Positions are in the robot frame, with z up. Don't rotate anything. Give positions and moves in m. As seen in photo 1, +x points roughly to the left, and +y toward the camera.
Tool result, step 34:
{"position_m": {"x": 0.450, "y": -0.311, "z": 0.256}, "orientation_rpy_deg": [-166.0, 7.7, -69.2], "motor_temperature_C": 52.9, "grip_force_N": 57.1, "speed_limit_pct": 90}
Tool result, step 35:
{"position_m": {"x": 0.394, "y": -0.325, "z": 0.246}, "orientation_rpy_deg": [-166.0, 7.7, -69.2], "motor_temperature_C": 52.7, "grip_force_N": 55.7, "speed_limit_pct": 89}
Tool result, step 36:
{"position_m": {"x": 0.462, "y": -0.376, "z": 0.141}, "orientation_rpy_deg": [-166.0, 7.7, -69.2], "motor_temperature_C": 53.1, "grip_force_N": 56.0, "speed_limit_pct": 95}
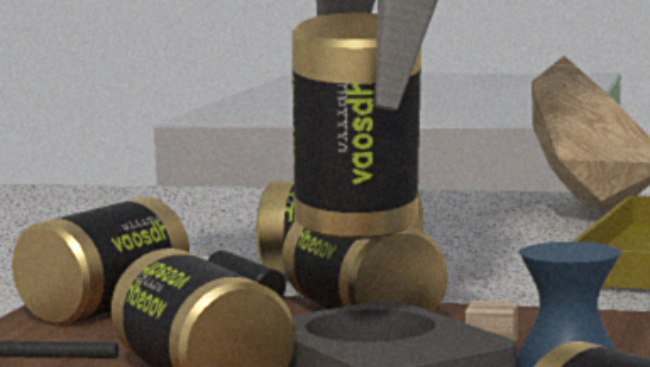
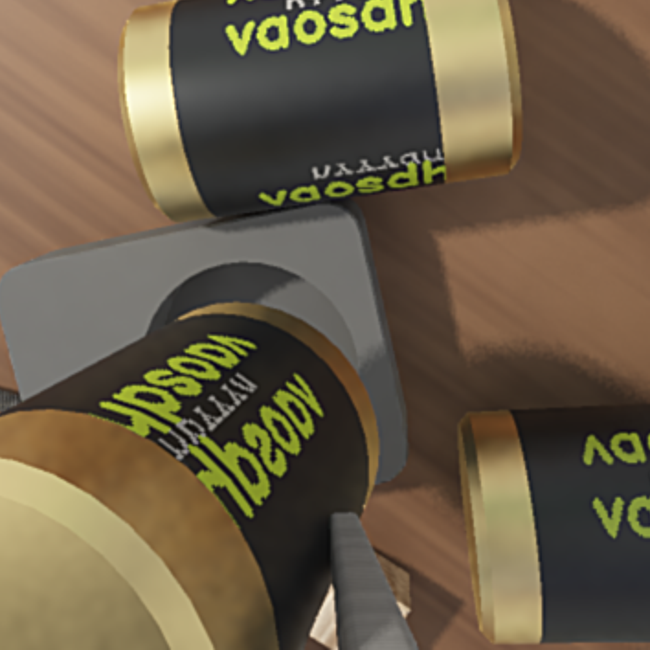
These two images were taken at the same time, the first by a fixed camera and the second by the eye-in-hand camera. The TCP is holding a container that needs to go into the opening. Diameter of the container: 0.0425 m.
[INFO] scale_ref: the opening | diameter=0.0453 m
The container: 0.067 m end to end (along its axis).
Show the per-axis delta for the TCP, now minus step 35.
{"x": 0.068, "y": -0.051, "z": -0.105}
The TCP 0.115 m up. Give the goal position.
{"x": 0.462, "y": -0.376, "z": 0.256}
